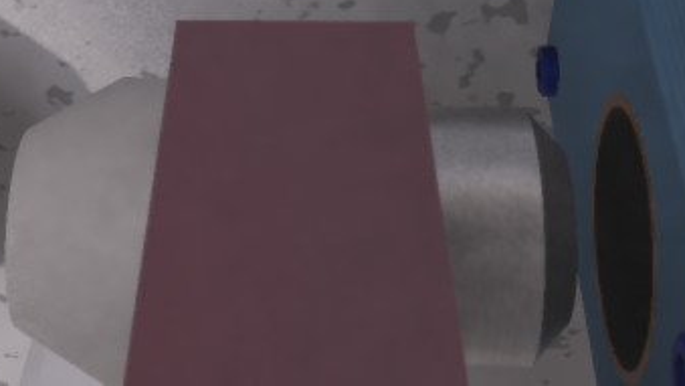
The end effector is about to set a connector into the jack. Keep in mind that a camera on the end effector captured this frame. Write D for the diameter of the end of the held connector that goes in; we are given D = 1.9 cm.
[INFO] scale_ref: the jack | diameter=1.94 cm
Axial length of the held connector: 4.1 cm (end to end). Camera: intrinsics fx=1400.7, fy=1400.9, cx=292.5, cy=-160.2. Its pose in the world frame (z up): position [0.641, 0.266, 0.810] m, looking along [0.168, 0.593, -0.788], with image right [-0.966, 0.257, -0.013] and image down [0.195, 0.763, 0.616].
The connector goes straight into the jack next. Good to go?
Yes. It's lined up and straight, so guide it straight in.
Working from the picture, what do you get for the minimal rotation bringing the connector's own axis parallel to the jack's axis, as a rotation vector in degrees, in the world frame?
[0, 0, 0]
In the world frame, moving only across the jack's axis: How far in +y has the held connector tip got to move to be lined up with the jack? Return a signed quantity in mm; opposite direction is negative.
0
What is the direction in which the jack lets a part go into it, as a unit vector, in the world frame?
[-0.96, 0.26, 0.00]
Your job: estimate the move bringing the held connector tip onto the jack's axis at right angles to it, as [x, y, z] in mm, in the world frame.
[0.0, 0.0, 0.0]
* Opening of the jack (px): x=621, y=235
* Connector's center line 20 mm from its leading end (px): x=296, y=230
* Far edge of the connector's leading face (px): x=545, y=234
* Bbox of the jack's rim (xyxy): [594, 106, 653, 371]
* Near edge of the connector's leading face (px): x=577, y=234
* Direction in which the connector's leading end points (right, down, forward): [1.00, 0.01, -0.01]
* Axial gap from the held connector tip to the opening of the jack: 5 mm
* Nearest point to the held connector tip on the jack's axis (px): x=560, y=235
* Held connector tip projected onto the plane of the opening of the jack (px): x=621, y=235
